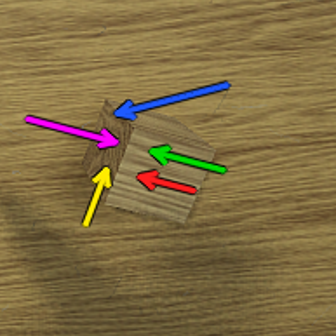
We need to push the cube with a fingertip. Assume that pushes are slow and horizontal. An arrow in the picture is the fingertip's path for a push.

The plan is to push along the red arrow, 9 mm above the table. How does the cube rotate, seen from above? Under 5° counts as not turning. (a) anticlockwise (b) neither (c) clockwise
c
